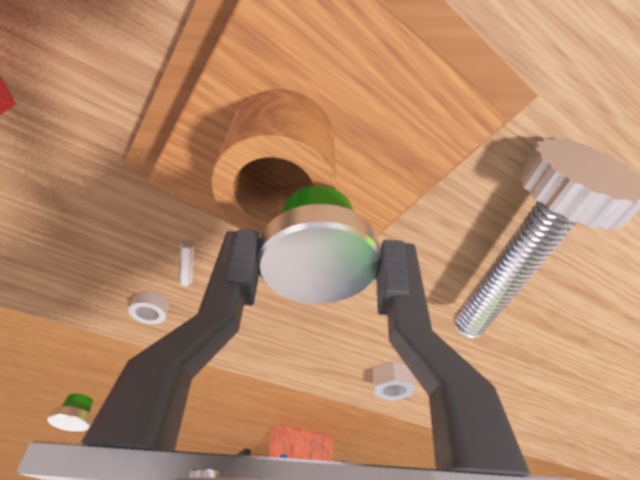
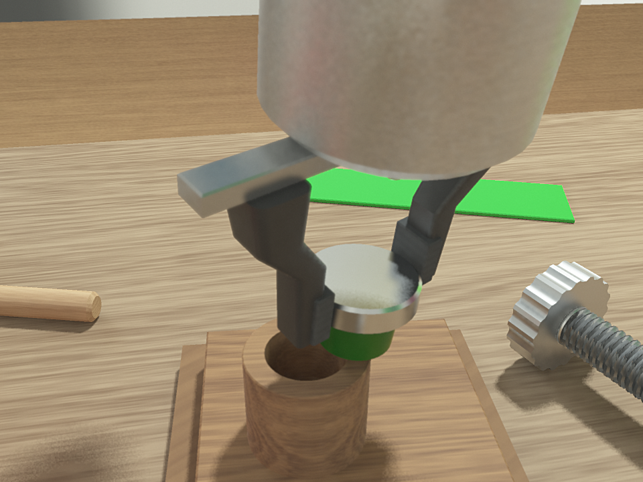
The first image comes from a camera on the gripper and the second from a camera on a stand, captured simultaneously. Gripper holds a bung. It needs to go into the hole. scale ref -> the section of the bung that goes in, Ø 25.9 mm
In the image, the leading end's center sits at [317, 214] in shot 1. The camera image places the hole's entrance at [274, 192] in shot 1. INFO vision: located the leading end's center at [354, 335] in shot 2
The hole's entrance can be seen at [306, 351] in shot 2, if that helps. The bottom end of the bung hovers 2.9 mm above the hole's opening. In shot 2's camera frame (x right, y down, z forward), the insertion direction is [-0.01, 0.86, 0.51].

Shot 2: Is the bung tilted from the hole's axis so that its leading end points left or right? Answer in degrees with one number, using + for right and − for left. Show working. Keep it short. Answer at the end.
Leading end at [354, 335]
20 mm back along its center line: [360, 284]
If it were straight, that would be at [356, 283]
The difference has a component of 4.1 px right
At about 3.3 px/mm, that's 4.1 / 3.3 = 1.2 mm
Its tail end leans asin(1.2 / 20) = 3° that way, so its leading end points left
Final answer: -3

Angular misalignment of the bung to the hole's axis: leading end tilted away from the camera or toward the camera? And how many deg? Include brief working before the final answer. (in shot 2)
Leading end at [354, 335]
20 mm back along its center line: [360, 284]
If it were straight, that would be at [356, 283]
The difference has a component of 0.4 px toward the camera
At about 1.88 px/mm, that's 0.4 / 1.88 = 0.2 mm
Its tail end leans asin(0.2 / 20) = 1° that way, so its leading end points away from the camera
Final answer: away, 1°

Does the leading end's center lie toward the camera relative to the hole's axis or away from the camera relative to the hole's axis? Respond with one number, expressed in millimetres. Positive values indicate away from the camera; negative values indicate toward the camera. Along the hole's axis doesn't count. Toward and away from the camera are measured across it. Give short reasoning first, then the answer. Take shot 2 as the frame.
Shot 2: leading end at [354, 335], hole at [306, 351]
Shot 1: leading end at [317, 214], hole at [274, 192]
Let g be the gap along the axis, d the offset away from shot 2's camera, and s the offset to the right in shot 2
s ≈ 15.0 mm
In shot 2 it looks 5.0 mm out along the axis: 0.76 g + 0.65 d - 0.03 s = 5.0
In shot 1 it looks 4.6 mm out along the axis: 0.6 g - 0.68 d + 0.42 s = 4.6
Solving: g = 2.9 mm, d = 5.0 mm
Final answer: 5.0
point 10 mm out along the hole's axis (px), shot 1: [271, 211]
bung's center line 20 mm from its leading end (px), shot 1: [319, 259]
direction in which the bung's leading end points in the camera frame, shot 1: [-0.03, -0.72, 0.70]
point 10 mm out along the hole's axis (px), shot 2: [306, 326]
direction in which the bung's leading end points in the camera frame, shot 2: [-0.07, 0.85, 0.52]
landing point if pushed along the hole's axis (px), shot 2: [354, 342]
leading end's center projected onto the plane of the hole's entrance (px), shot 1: [317, 209]

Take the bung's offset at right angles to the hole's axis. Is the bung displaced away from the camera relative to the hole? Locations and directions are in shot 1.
Yes

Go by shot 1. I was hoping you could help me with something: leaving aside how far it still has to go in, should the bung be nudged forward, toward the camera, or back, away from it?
forward
